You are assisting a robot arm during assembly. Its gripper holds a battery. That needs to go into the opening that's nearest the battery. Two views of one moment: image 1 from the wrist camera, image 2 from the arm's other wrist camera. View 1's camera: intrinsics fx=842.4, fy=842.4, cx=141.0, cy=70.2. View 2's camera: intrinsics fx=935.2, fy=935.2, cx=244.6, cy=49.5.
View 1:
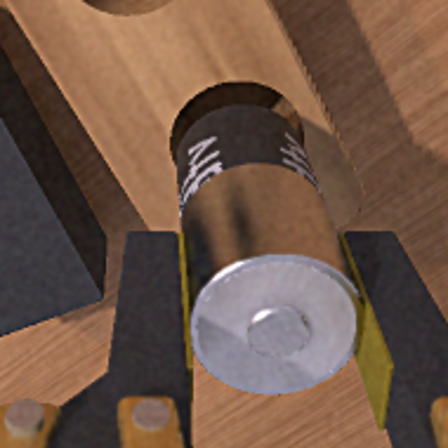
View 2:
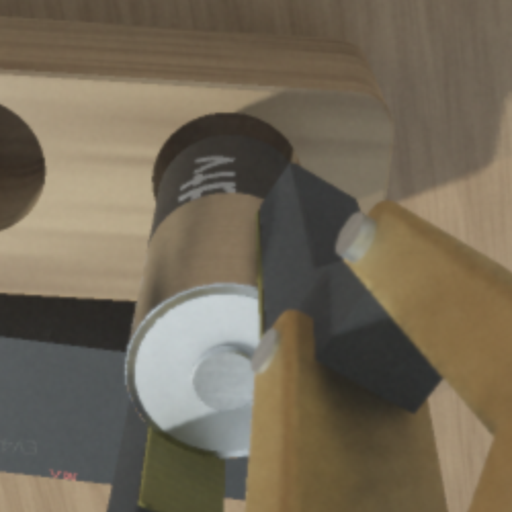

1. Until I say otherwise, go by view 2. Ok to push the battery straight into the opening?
Yes. It's lined up and straight, so slide it straight in.
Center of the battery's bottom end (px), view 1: (240, 161)
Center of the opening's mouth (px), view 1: (236, 142)
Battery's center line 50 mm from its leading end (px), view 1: (276, 329)
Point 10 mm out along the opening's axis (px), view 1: (242, 165)
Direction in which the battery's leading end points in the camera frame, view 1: [0.00, -0.39, 0.92]
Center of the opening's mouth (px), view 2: (227, 182)
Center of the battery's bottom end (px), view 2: (230, 201)
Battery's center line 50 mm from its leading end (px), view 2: (226, 375)
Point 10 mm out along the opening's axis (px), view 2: (226, 207)
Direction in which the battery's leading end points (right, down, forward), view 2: [0.00, -0.29, 0.96]
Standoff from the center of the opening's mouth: 7 mm
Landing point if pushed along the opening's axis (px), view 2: (230, 184)
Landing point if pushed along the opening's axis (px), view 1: (236, 145)

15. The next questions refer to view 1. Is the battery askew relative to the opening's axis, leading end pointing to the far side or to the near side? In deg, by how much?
0 degrees

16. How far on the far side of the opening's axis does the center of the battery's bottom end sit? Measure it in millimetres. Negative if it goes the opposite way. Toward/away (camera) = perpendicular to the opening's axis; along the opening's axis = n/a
1
